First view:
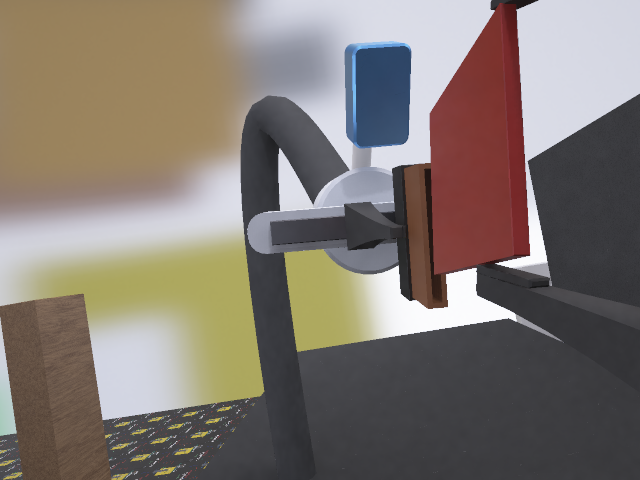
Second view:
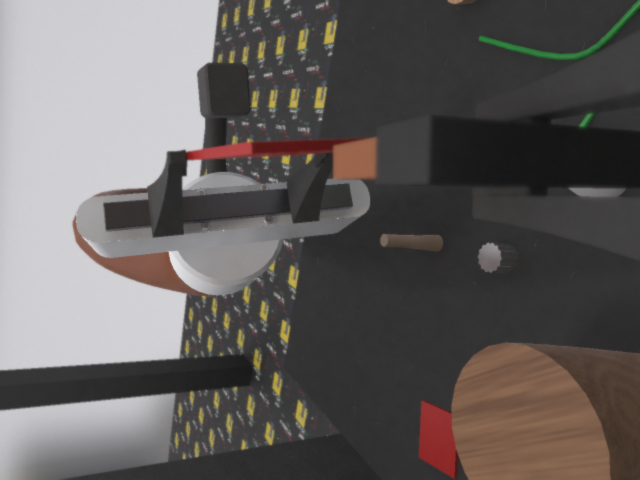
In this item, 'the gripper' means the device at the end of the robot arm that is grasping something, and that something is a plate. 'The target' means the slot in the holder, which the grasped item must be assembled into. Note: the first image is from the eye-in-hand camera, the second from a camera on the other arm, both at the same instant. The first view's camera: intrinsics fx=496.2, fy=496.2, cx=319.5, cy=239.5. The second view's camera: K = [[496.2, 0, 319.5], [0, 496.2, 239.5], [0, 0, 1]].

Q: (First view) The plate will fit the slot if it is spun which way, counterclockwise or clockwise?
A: counterclockwise

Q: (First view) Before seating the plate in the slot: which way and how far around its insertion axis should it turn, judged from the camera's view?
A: counterclockwise 5°

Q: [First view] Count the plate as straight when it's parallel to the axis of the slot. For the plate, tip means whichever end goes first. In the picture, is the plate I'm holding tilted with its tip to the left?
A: No

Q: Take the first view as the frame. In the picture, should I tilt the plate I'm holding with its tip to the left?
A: Yes

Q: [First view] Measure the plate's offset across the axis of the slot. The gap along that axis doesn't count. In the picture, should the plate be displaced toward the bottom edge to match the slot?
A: Yes

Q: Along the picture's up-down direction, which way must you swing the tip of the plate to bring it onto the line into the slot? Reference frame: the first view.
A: Upward

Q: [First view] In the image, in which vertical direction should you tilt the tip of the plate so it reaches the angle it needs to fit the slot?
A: Up
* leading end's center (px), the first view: (436, 192)
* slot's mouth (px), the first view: (433, 236)
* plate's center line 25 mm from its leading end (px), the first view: (461, 171)
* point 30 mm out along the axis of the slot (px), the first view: (459, 242)
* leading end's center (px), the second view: (326, 144)
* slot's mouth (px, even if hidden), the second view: (431, 165)
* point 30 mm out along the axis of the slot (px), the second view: (377, 169)
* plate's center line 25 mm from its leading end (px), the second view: (287, 149)
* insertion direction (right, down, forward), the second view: [0.36, 0.10, -0.93]
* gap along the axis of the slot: 32.9 mm
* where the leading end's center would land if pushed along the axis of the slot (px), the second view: (376, 134)
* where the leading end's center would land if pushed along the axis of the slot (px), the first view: (411, 194)

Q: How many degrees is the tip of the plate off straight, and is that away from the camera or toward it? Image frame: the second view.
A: 11°, away from the camera

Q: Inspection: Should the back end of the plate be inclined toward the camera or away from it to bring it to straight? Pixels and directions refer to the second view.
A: The back end should be inclined 11° away from the camera.

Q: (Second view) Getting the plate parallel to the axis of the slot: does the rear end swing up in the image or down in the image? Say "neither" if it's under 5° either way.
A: neither

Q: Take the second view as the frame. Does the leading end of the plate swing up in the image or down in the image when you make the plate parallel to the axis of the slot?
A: up
